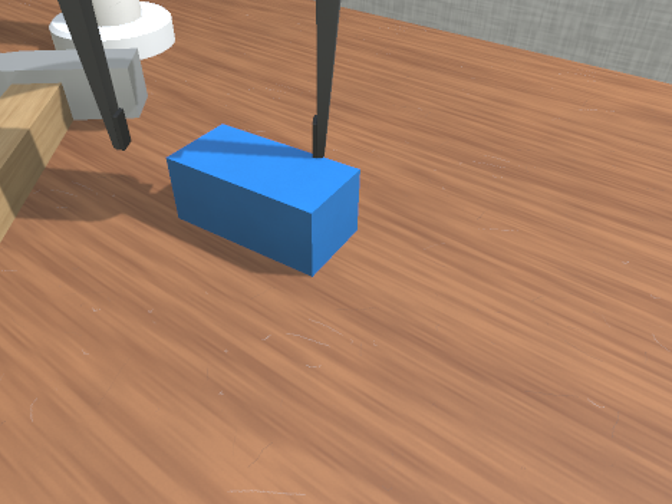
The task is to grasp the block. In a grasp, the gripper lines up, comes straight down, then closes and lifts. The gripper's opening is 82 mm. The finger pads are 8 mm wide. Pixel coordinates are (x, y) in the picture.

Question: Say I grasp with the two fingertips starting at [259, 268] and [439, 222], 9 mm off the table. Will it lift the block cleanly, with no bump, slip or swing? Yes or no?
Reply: No
